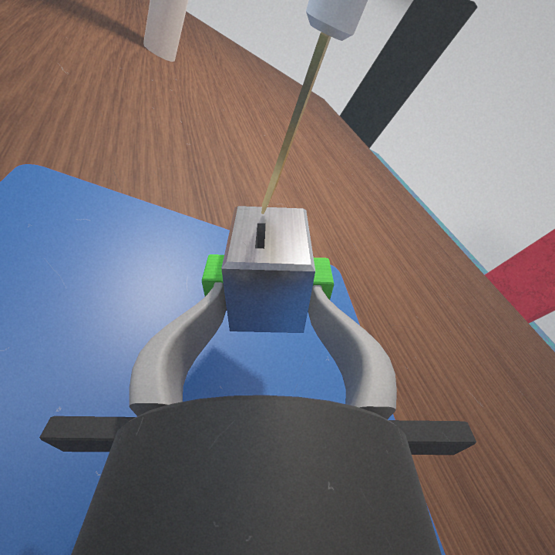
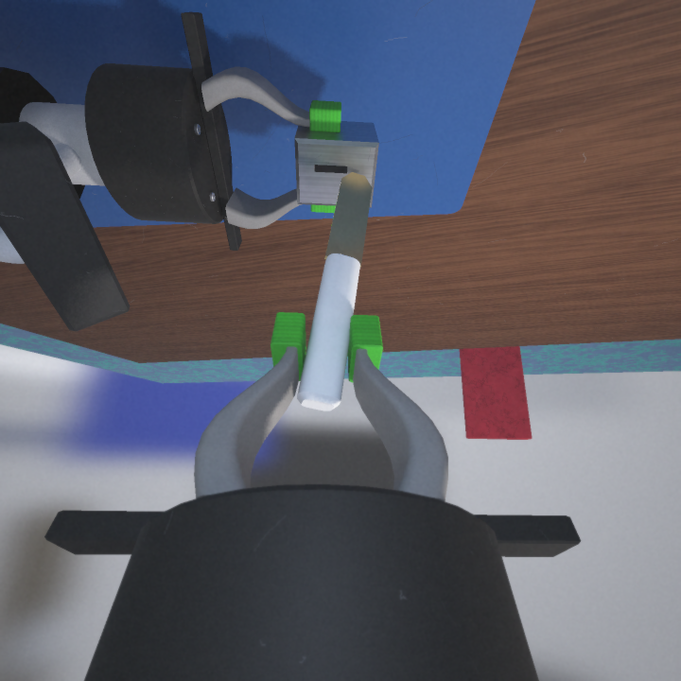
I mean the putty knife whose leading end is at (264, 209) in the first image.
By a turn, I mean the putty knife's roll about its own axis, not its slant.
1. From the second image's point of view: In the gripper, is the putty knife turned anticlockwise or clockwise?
clockwise
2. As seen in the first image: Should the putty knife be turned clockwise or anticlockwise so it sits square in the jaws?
anticlockwise
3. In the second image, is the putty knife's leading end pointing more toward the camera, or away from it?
away
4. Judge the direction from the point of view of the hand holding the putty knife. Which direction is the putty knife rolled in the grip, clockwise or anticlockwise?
clockwise
